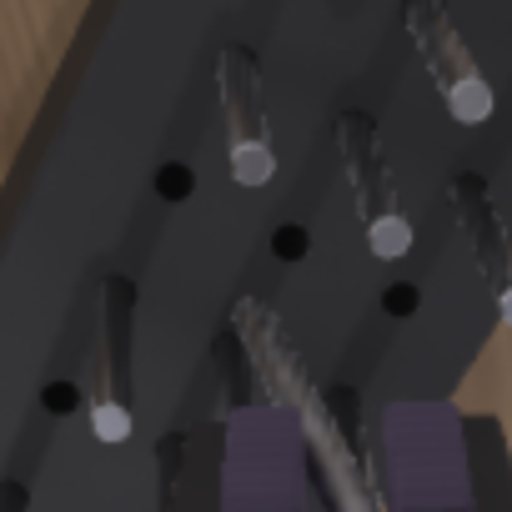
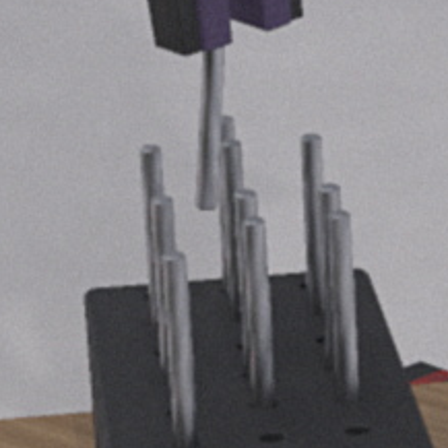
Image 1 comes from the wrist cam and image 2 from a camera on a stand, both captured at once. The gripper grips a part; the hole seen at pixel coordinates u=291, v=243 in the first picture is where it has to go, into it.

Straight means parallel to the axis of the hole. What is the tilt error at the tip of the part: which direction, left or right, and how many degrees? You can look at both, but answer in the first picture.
Left, 8°
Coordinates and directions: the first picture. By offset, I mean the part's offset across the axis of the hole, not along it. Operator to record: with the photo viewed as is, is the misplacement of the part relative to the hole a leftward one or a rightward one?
Leftward
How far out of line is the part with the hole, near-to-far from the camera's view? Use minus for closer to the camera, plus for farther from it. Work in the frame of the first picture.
-3.5 mm
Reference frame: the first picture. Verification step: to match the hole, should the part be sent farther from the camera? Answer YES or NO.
YES
